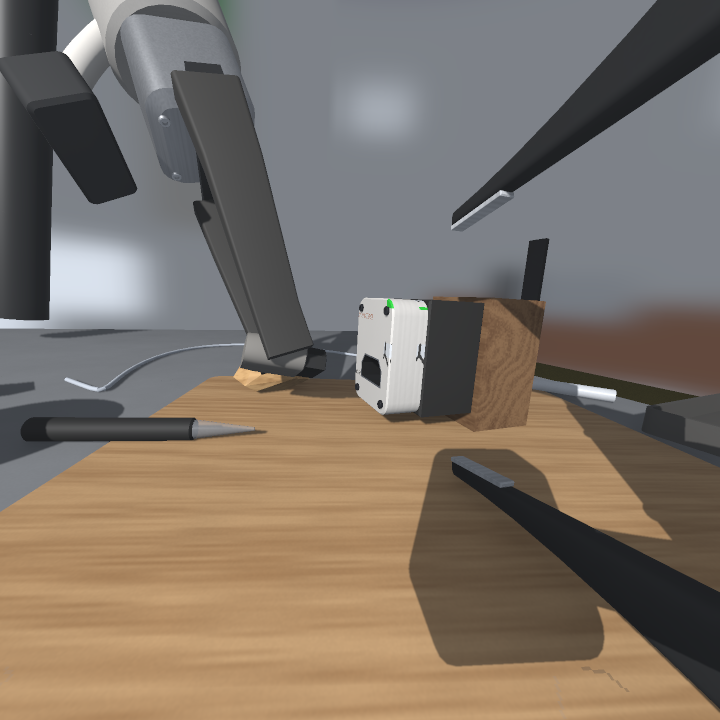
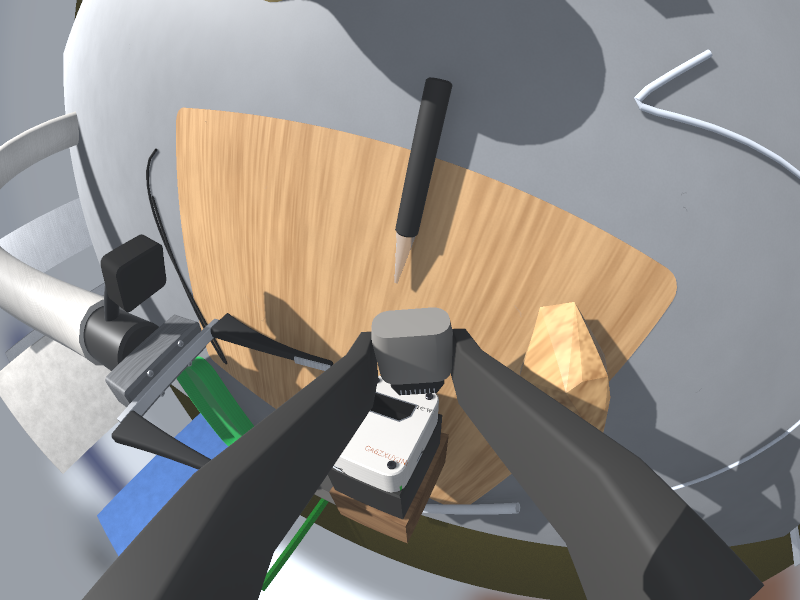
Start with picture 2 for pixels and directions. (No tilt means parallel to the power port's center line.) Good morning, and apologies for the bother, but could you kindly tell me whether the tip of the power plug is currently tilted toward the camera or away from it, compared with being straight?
Away
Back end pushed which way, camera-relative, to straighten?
Away from the camera.
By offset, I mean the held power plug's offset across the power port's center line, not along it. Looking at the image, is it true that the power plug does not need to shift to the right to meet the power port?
Yes
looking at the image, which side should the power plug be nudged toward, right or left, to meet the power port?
left
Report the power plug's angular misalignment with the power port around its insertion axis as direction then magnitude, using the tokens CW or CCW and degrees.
CCW 24.1
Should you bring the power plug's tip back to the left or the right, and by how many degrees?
The left, 4.1°
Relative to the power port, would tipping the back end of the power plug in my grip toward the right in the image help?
Yes
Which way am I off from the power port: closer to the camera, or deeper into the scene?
Closer to the camera.
